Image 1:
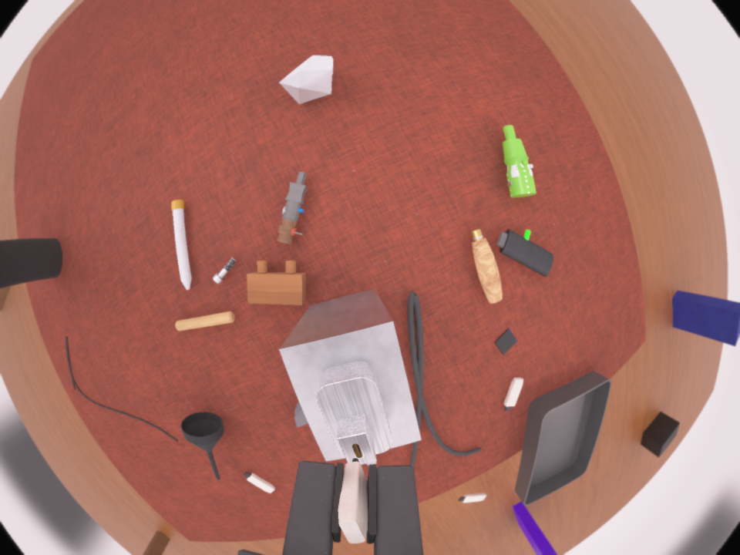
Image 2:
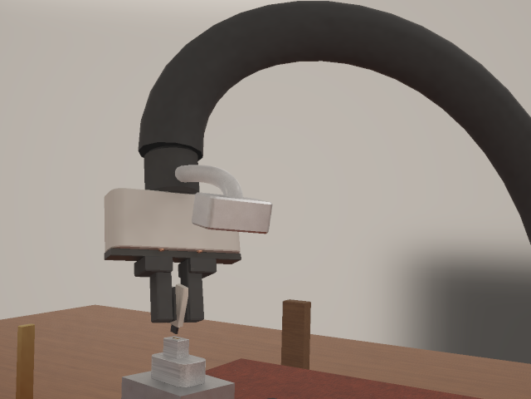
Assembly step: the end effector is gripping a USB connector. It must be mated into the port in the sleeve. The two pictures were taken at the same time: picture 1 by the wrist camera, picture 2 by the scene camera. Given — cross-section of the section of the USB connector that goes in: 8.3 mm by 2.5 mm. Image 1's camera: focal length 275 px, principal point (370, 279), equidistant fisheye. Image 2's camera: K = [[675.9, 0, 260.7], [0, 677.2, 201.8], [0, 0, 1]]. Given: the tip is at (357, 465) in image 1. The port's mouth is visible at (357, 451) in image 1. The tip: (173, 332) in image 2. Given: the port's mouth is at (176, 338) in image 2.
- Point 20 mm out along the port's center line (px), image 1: (359, 485)
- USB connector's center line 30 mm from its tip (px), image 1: (353, 511)
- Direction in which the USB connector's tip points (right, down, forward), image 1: [0.00, 0.09, 1.00]
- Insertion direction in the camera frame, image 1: [-0.07, -0.11, 0.99]
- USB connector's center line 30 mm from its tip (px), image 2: (180, 297)
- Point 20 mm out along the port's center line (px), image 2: (176, 314)
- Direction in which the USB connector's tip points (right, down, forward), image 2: [-0.19, 0.97, 0.13]
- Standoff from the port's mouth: 4 mm
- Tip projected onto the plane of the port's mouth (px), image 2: (173, 337)
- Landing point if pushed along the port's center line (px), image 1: (357, 459)
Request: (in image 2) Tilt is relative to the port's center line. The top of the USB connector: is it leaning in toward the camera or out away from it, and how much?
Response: In toward the camera, 9 degrees
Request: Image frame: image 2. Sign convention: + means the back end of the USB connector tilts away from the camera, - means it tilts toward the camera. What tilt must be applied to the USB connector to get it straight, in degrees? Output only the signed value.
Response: +9
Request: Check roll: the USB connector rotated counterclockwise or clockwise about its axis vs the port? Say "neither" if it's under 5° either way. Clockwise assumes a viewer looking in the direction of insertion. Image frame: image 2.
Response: neither
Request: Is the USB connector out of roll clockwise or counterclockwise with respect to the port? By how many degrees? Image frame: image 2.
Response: Counterclockwise, 1°
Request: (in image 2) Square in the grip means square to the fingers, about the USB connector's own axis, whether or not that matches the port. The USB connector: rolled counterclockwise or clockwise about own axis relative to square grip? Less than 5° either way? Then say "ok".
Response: Counterclockwise
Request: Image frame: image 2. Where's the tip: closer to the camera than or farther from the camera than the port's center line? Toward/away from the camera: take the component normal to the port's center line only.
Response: Farther
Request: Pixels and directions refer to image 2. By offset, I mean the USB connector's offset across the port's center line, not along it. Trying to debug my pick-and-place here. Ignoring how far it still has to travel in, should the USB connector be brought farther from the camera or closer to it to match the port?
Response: Closer
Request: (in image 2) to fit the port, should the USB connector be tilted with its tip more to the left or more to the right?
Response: right
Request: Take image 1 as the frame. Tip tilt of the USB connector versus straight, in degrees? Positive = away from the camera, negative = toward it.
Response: +11°
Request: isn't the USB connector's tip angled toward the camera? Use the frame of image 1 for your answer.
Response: no
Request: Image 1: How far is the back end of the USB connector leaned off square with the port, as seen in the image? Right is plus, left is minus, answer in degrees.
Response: -4°
